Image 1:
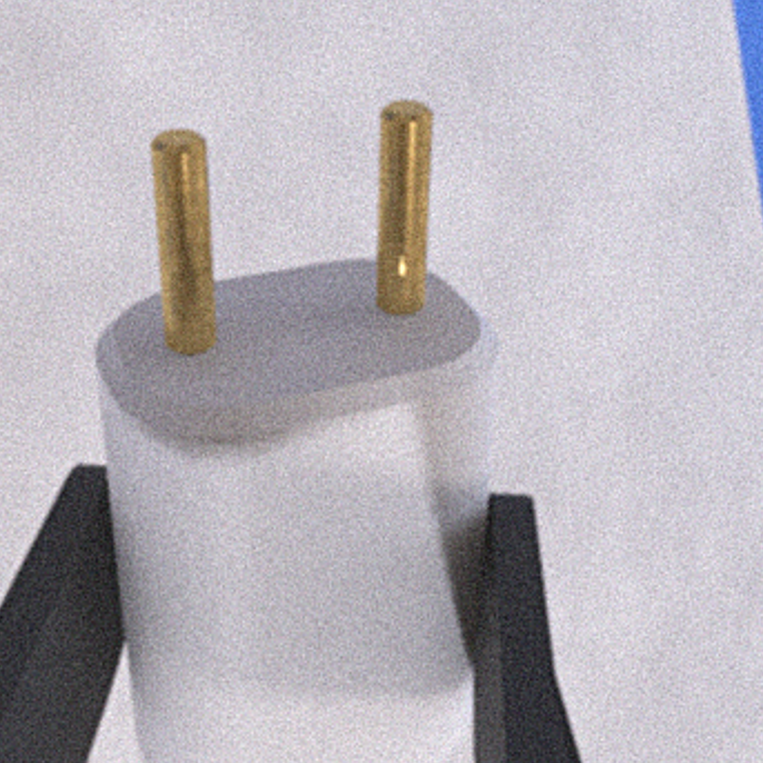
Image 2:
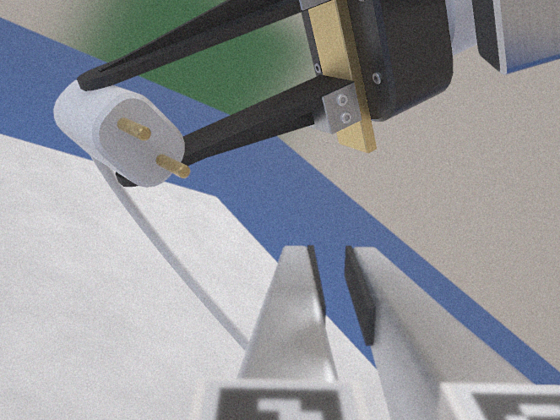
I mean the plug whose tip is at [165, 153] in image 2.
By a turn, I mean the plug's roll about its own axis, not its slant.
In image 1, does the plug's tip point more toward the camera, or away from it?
toward
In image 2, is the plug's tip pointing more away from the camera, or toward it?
toward
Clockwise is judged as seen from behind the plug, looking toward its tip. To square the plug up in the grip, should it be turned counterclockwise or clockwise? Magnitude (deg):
counterclockwise, 26 degrees
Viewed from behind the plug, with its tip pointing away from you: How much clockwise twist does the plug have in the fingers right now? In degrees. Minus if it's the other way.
26
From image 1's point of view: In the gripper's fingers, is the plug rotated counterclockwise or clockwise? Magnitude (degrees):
counterclockwise, 26 degrees
